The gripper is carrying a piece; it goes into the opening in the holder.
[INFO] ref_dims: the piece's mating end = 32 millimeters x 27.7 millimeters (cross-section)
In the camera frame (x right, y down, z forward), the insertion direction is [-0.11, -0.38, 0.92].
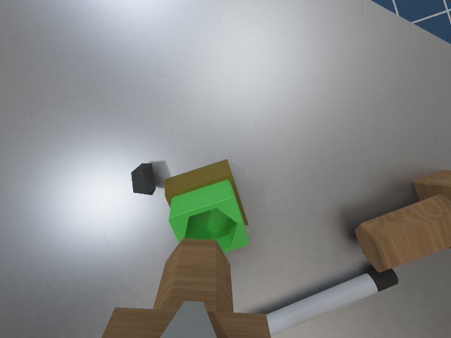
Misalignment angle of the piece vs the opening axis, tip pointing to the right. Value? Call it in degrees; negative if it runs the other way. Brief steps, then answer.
Tip at x=198, y=261
20 mm back along its center line: x=195, y=291
If it were straight, that would be at x=199, y=292
The difference has a component of 3.7 px to the left
At about 2.33 px/mm, that's 3.7 / 2.33 = 1.6 mm
Its back end leans asin(1.6 / 20) = 5° that way, so its tip points to the right
Final answer: 5
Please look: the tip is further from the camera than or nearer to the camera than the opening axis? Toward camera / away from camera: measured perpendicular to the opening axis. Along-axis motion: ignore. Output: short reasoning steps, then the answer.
Tip at x=198, y=261, opening at x=210, y=232
Gap along the axis ≈ 21.7 mm
Pushed straight in, it lands at x=197, y=235
Its miss has a component of 2.0 px further from the camera
Scale that way ≈ 1.45 px/mm
Offset = 2.0 / 1.45 = 1.4 mm
Final answer: further
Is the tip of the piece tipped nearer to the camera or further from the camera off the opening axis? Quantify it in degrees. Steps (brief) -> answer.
If it were straight, the piece would be seen about 41° from end-on
It's seen about 38° from end-on
Its back end leans 41 - 38 = 3° nearer to the camera, so its tip points further from the camera
Final answer: 3° further
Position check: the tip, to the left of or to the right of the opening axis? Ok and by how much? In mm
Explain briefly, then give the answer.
Tip at x=198, y=261, opening at x=210, y=232
Gap along the axis ≈ 21.7 mm
Pushed straight in, it lands at x=197, y=235
Its miss has a component of 13.3 px to the left
Scale that way ≈ 1.75 px/mm
Offset = 13.3 / 1.75 = 7.6 mm
Final answer: 7.6 mm left
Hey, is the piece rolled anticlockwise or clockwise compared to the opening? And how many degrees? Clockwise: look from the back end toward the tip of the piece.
22° clockwise
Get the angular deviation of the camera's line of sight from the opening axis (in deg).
35
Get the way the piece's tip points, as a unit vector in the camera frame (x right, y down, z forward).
[-0.03, -0.33, 0.94]
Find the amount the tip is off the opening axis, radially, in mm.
7.7
